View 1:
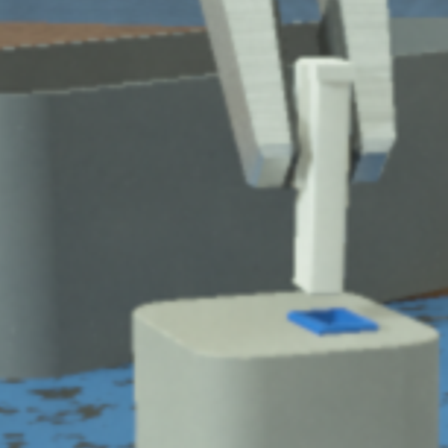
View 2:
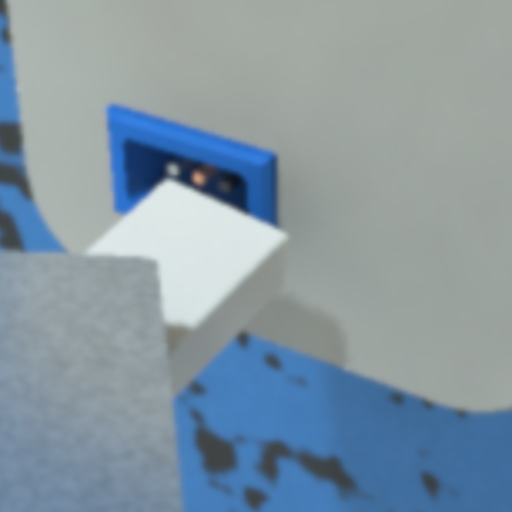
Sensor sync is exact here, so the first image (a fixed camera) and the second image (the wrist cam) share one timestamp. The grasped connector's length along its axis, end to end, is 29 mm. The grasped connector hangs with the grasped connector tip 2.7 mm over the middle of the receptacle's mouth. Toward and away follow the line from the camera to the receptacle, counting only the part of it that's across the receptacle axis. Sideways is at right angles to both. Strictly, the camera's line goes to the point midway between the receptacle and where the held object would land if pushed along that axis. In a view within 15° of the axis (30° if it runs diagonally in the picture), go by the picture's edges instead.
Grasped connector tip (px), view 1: [318, 289]
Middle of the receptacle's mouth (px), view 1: [332, 316]
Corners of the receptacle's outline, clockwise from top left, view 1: [300, 311], [337, 309], [364, 321], [326, 324]
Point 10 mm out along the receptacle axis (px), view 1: [331, 237]
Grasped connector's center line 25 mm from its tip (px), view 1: [325, 91]
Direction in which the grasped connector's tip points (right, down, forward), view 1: [-0.03, 0.97, 0.26]
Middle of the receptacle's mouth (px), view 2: [185, 189]
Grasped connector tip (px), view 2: [226, 231]
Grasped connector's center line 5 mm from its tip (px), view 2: [180, 275]
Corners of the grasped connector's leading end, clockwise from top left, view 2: [167, 175], [291, 232], [286, 288], [165, 230]
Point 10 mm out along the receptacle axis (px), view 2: [92, 268]
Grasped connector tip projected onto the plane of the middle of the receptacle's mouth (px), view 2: [250, 210]
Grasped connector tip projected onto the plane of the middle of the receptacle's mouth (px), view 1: [318, 310]

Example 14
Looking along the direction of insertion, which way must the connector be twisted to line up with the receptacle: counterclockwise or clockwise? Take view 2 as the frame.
counterclockwise

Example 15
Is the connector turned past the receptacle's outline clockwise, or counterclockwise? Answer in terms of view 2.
clockwise

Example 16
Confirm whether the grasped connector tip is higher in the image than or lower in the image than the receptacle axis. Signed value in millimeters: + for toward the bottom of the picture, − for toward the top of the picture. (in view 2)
+4

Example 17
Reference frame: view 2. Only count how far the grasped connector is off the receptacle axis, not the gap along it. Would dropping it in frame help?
No

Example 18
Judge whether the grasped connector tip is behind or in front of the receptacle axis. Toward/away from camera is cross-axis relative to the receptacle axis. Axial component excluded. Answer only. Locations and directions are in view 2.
In front

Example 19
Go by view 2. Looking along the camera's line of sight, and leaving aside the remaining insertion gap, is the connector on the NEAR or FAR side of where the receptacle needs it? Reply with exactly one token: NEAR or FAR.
NEAR

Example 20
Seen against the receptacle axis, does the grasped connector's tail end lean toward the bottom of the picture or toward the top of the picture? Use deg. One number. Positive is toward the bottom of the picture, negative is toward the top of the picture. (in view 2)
+2

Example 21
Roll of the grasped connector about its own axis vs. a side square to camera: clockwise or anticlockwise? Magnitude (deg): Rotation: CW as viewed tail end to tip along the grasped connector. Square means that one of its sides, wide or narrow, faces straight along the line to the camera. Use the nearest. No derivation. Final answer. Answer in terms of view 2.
Anticlockwise, 31 degrees

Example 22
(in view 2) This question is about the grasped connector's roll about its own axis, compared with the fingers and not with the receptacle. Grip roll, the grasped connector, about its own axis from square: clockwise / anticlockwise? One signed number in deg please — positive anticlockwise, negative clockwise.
0
